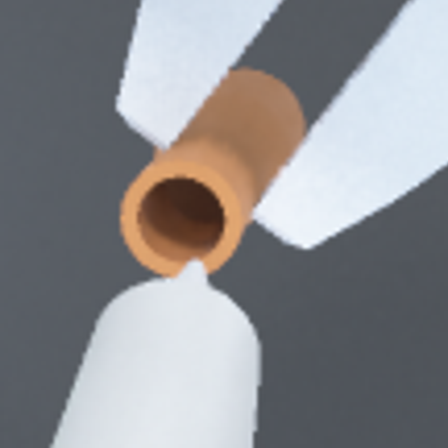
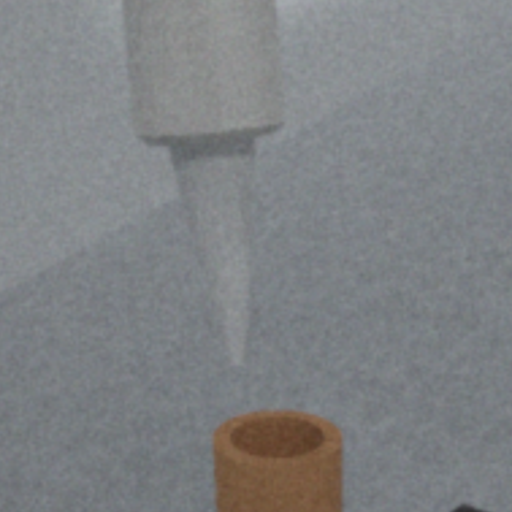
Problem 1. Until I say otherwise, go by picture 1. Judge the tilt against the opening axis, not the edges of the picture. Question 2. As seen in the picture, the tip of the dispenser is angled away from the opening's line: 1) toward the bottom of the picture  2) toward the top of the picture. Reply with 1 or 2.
2
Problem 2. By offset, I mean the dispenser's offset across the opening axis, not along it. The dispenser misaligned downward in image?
Yes
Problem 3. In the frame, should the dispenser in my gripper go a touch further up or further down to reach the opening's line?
up
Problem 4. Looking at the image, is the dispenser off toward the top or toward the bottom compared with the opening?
It's off toward the bottom of the image.
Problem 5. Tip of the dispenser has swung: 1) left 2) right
1
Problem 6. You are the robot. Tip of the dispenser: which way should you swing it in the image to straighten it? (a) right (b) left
a
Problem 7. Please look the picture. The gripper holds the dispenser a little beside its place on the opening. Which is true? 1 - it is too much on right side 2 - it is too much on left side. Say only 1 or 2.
1
